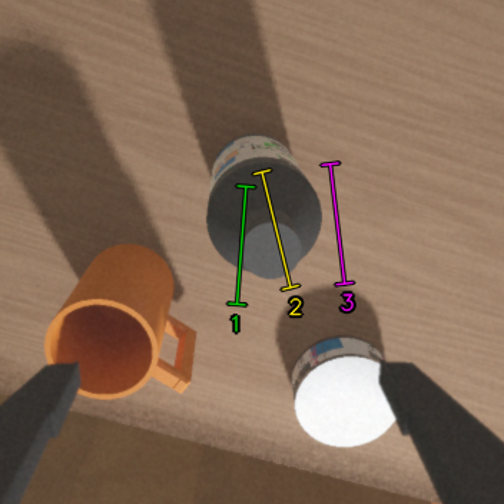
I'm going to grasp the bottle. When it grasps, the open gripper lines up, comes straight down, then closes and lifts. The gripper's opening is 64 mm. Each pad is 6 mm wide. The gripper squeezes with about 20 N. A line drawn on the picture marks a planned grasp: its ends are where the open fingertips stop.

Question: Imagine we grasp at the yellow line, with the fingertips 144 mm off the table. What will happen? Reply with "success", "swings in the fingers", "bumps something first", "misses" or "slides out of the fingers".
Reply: success
